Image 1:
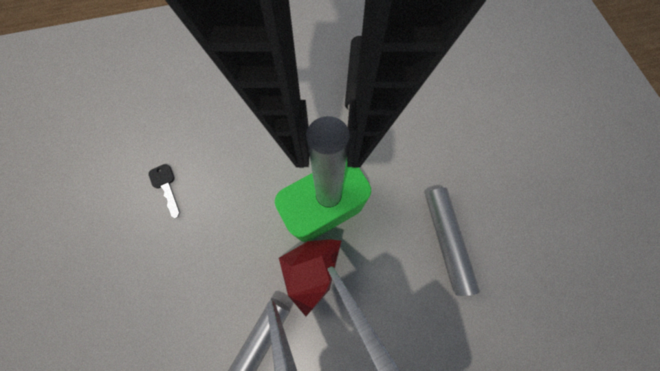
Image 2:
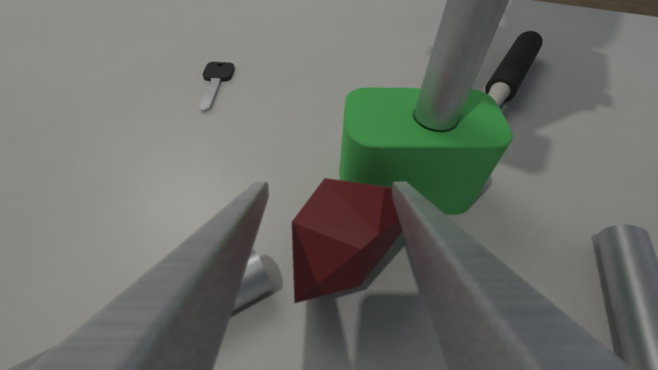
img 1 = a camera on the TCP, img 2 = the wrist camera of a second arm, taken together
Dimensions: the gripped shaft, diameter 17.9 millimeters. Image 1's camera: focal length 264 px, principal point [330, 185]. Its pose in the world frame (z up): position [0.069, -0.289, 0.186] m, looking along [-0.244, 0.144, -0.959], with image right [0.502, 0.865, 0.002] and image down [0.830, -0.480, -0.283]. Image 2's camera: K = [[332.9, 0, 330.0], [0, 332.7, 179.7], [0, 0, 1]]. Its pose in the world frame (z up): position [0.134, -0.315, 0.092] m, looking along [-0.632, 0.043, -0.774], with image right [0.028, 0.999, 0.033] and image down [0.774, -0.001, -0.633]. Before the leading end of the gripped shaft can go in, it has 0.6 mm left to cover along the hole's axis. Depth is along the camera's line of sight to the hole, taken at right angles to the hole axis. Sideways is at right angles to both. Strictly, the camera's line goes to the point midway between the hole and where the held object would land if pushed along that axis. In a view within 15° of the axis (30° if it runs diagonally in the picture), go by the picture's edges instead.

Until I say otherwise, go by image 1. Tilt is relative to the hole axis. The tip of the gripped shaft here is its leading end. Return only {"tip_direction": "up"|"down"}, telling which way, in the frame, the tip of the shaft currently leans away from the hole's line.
{"tip_direction": "down"}

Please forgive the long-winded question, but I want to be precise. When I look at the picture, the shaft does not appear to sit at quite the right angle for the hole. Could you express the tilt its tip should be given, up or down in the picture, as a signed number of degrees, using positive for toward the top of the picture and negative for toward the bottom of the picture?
+3°
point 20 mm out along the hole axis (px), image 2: [450, 74]

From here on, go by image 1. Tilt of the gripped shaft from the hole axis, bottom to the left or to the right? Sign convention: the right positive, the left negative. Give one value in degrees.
0
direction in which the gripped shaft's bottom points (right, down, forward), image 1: [0.00, 0.33, 0.95]
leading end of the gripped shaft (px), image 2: [435, 116]
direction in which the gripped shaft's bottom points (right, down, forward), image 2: [-0.05, 0.66, 0.75]

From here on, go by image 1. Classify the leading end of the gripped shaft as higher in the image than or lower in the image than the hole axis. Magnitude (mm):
0 mm
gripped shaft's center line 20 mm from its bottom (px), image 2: [451, 72]
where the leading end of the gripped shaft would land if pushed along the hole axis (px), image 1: [328, 194]
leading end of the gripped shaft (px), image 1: [328, 194]
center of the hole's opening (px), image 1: [328, 194]
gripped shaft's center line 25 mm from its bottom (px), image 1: [328, 182]
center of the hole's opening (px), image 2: [435, 116]
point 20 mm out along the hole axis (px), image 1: [328, 186]
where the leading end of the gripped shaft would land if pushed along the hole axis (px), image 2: [435, 117]

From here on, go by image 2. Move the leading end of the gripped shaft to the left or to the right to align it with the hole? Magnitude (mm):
0 mm
